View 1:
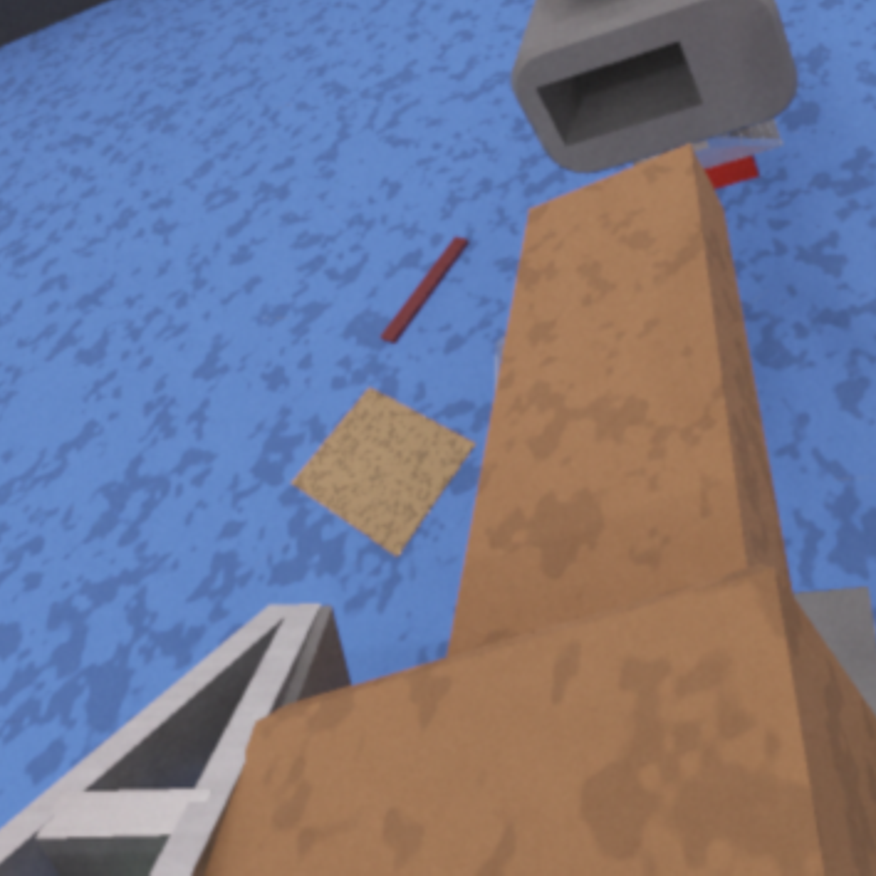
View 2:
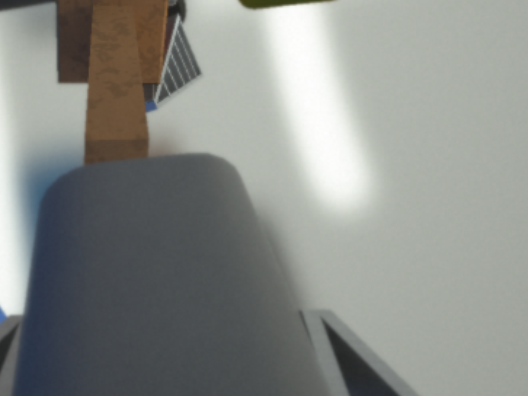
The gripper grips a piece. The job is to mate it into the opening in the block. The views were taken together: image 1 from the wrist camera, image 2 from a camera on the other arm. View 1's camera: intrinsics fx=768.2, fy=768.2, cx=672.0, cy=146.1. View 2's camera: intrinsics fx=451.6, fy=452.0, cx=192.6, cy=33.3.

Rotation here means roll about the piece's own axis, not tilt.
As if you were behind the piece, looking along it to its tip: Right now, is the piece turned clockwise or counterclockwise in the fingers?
Counterclockwise
